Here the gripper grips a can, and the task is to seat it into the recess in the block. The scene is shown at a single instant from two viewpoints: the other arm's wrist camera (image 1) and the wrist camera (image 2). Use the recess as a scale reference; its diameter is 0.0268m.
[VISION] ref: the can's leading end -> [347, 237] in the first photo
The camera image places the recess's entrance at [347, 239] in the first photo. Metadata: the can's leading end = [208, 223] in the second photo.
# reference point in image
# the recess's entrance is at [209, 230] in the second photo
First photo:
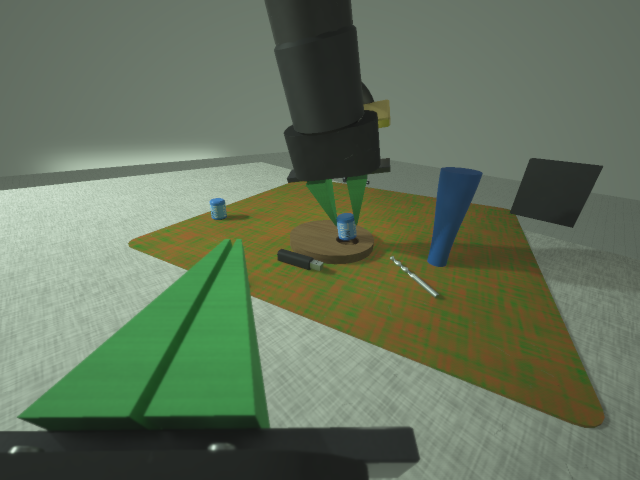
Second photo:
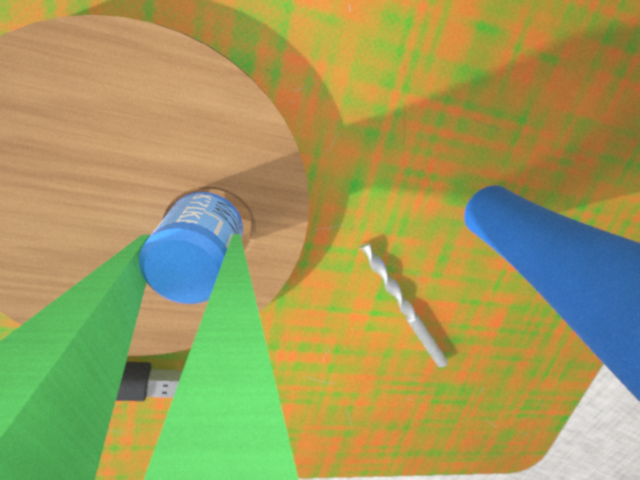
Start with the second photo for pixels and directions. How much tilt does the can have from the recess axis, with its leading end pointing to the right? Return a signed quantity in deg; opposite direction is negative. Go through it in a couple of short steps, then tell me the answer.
Leading end at [208, 223]
20 mm back along its center line: [191, 254]
If it were straight, that would be at [205, 252]
The difference has a component of 14.0 px to the left
At about 3.91 px/mm, that's 14.0 / 3.91 = 3.6 mm
Its tail end leans asin(3.6 / 20) = 10° that way, so its leading end points to the right
Answer: 10

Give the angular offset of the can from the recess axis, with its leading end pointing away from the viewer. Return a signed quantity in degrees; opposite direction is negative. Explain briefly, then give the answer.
Leading end at [208, 223]
20 mm back along its center line: [191, 254]
If it were straight, that would be at [205, 252]
The difference has a component of 4.1 px away from the viewer
At about 3.35 px/mm, that's 4.1 / 3.35 = 1.2 mm
Its tail end leans asin(1.2 / 20) = 3° that way, so its leading end points toward the viewer
Answer: -3

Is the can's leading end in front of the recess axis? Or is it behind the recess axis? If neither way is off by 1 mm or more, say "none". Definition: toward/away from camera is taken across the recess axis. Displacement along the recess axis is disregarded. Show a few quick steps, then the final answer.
The second photo: leading end at [208, 223], recess at [209, 230]
The first photo: leading end at [347, 237], recess at [347, 239]
Let g be the gap along the axis, d the offset away from the second photo's camera, and s the offset to the right in the second photo
s ≈ -0.7 mm
In the second photo it looks -2.2 mm out along the axis: 0.41 g + 0.91 d + 0.01 s = -2.2
In the first photo it looks 3.1 mm out along the axis: 0.91 g - 0.41 d - 0.12 s = 3.1
Solving: g = 1.9 mm, d = -3.2 mm
Answer: in front
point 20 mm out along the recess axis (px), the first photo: [348, 224]
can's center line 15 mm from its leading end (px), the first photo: [346, 226]
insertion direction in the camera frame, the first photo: [-0.03, 0.90, 0.44]
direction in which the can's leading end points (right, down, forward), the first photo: [0.16, 0.89, 0.42]
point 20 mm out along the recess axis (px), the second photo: [207, 259]
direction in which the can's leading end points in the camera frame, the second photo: [-0.01, -0.46, 0.89]
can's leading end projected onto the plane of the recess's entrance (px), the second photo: [208, 220]
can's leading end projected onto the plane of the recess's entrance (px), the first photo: [347, 238]

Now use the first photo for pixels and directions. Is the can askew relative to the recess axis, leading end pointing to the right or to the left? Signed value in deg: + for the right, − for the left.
11

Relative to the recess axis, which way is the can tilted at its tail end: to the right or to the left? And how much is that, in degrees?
11° left
